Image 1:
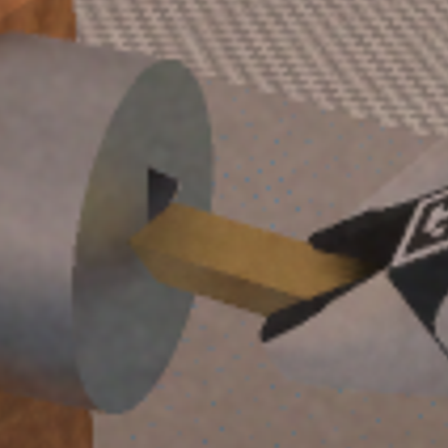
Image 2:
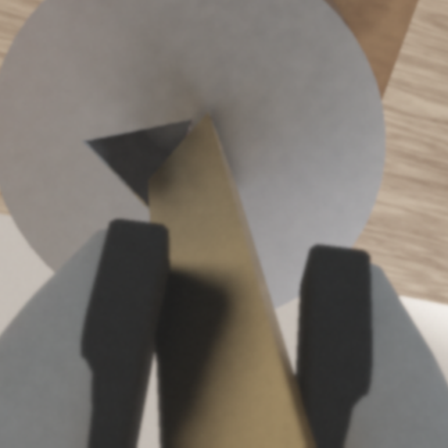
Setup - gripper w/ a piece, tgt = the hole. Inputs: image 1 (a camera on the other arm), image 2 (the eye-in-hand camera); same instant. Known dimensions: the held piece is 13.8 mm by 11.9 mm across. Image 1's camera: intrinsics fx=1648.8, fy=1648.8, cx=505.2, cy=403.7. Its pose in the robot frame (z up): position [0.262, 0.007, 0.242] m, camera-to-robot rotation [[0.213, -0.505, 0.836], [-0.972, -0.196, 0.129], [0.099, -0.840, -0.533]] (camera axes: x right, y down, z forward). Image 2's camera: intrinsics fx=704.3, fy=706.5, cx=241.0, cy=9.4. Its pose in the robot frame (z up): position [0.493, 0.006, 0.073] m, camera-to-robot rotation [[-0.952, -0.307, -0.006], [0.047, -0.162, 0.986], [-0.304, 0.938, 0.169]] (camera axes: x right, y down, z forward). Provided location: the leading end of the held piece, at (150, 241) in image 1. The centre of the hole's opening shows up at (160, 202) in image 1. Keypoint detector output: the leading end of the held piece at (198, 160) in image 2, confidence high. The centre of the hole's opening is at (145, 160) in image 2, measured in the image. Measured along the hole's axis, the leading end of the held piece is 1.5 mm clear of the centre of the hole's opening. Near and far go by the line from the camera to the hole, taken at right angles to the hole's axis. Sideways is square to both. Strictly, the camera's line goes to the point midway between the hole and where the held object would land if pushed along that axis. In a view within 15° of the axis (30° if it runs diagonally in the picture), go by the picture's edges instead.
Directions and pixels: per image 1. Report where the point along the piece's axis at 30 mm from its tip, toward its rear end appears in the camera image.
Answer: (308, 291)
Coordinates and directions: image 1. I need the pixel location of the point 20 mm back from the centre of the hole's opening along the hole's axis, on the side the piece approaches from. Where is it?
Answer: (273, 224)
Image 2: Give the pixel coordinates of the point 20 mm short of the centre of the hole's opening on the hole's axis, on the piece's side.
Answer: (115, 221)
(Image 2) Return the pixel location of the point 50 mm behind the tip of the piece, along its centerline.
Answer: (253, 422)
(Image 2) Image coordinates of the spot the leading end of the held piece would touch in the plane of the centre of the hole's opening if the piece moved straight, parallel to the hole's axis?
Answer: (199, 156)
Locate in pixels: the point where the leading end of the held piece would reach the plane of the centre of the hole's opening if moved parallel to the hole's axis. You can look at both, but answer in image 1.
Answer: (142, 239)
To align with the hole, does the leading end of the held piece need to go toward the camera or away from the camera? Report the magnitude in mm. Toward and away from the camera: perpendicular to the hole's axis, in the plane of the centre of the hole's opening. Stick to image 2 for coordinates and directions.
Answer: Away, 3.8 mm
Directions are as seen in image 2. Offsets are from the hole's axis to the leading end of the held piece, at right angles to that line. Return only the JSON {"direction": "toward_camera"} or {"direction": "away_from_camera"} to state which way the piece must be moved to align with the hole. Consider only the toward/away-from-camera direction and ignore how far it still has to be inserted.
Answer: {"direction": "away_from_camera"}
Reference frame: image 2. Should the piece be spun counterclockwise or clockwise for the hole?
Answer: Clockwise
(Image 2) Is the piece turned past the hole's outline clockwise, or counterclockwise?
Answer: counterclockwise
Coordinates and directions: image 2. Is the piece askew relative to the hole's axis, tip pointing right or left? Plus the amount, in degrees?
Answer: Left, 12°
